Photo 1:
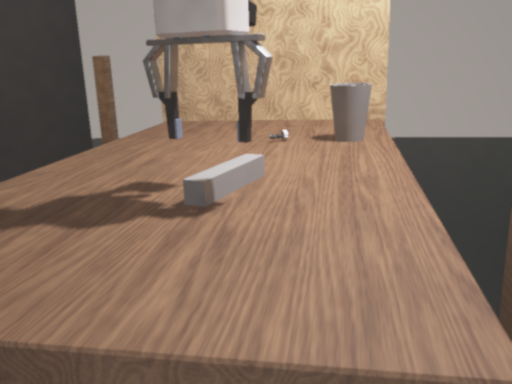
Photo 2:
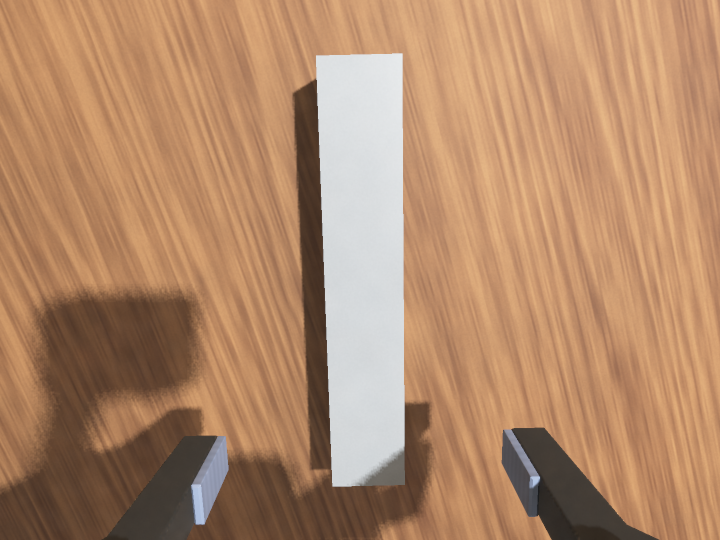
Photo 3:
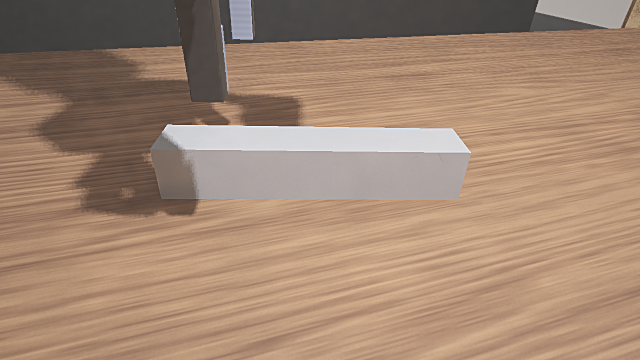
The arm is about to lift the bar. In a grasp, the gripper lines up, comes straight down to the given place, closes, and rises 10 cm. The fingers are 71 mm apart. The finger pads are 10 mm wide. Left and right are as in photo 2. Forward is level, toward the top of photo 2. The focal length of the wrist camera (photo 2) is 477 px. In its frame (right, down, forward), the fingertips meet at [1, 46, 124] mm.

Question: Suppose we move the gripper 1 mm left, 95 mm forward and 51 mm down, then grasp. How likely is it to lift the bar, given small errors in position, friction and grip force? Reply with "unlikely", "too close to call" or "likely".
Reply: likely
